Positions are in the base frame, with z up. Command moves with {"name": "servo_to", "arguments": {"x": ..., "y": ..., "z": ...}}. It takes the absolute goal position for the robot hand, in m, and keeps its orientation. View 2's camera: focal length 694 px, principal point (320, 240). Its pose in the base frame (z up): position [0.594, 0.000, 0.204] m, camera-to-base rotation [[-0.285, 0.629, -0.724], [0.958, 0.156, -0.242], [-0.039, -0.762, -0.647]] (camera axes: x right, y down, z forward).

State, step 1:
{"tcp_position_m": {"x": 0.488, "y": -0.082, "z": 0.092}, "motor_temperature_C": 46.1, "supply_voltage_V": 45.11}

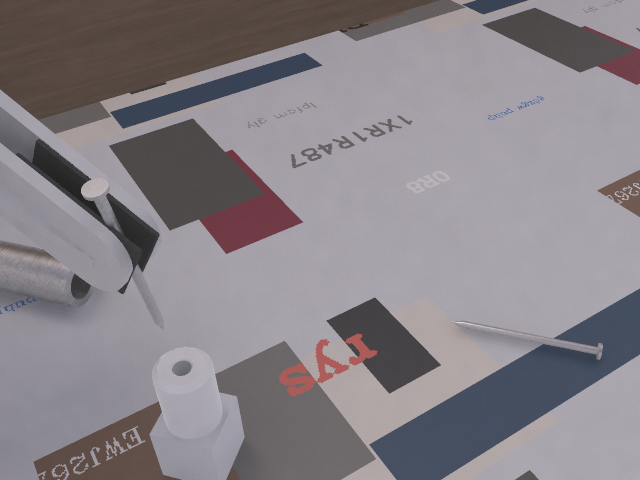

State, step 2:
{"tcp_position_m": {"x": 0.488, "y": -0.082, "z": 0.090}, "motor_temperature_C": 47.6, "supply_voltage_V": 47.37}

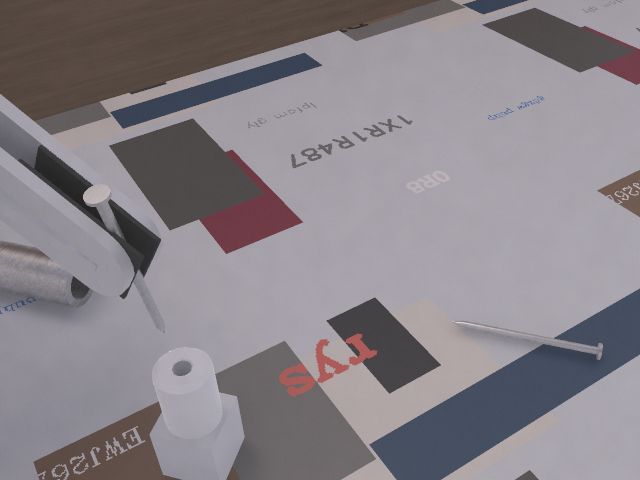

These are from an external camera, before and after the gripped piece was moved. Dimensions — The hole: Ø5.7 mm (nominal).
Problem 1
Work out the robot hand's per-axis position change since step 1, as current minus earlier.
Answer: {"x": 0.000, "y": 0.000, "z": -0.002}

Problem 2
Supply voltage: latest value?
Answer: 47.37 V
